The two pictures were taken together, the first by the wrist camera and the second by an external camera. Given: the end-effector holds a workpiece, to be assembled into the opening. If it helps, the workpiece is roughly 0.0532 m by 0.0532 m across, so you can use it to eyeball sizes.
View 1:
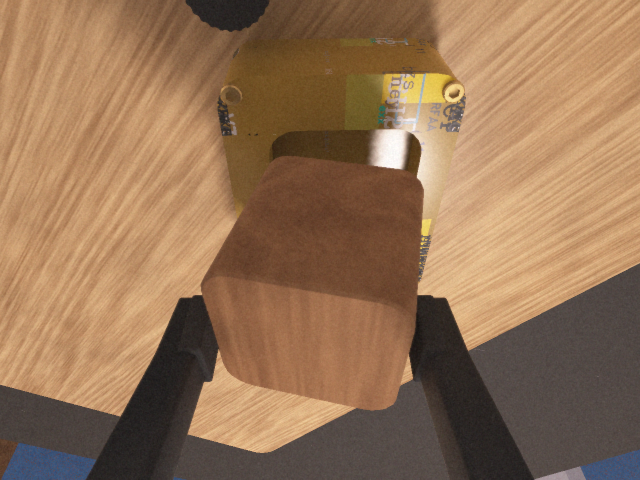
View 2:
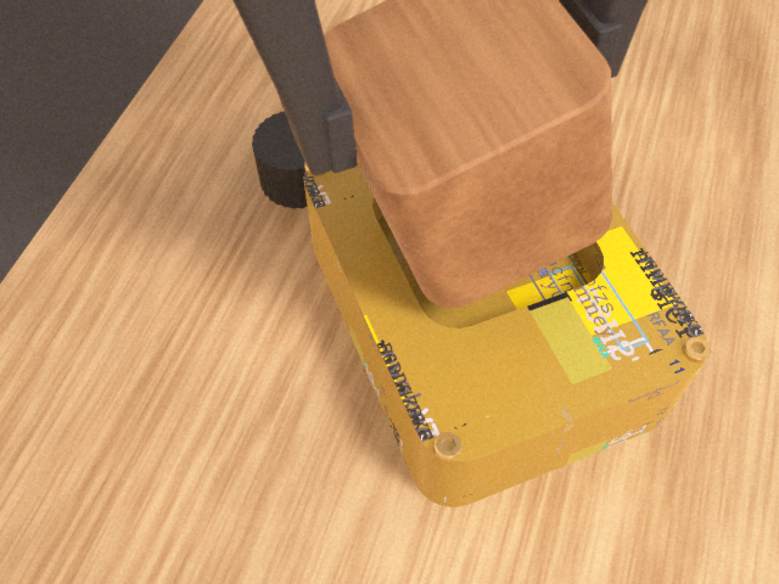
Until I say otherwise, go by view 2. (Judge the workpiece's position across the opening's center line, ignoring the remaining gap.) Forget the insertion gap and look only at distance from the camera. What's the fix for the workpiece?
Move it away from the camera.

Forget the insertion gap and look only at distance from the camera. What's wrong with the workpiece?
Too close to the camera.

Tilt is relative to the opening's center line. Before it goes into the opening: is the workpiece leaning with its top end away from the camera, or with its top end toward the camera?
toward

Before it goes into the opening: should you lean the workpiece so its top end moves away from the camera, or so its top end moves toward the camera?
away

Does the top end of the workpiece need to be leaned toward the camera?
No

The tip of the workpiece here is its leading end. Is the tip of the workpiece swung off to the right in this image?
Yes.

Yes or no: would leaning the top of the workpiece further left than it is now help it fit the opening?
no

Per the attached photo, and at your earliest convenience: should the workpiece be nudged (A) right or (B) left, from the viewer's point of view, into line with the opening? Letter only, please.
A
